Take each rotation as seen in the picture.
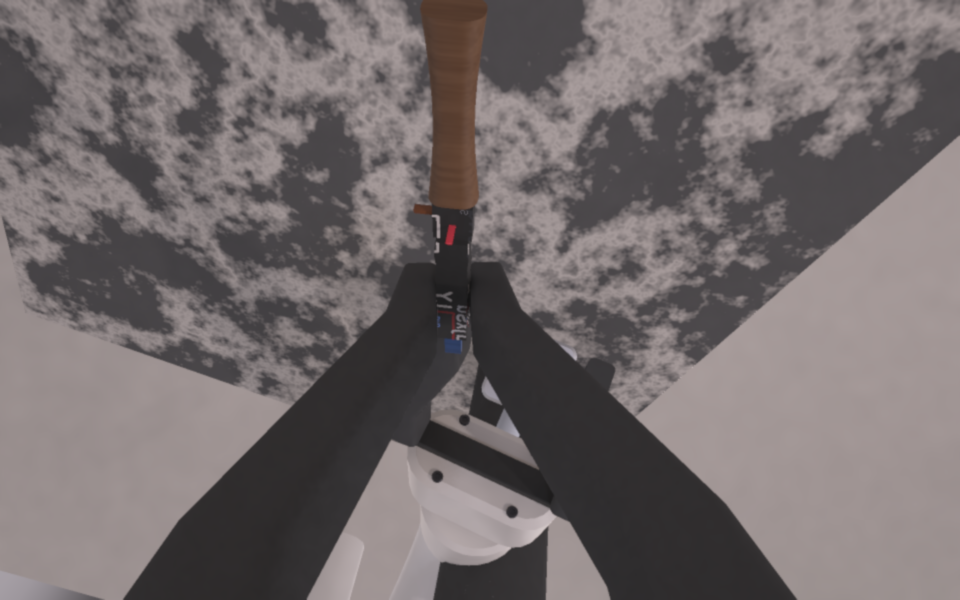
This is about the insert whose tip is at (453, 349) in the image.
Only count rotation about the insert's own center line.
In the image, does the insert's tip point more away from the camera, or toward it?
Away
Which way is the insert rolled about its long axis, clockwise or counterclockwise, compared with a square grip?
Clockwise
